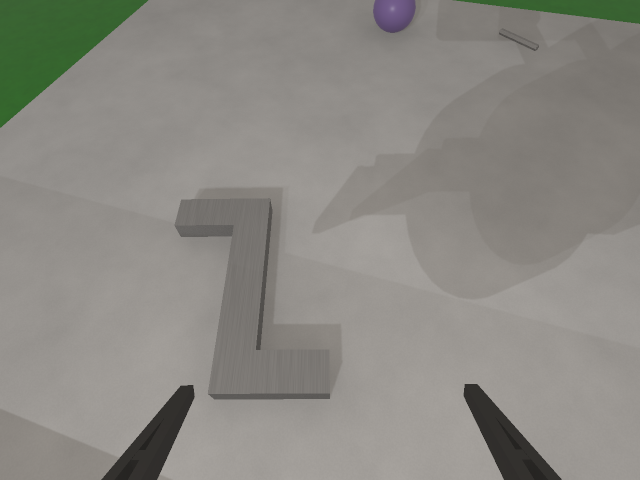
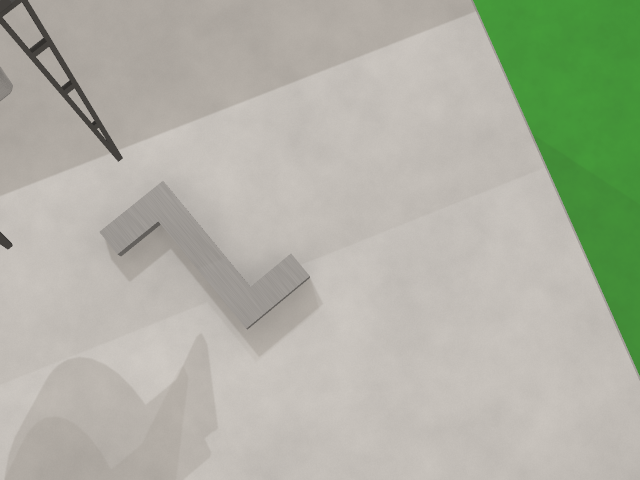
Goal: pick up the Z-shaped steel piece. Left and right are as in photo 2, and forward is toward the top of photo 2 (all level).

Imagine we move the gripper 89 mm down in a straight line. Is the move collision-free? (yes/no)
no
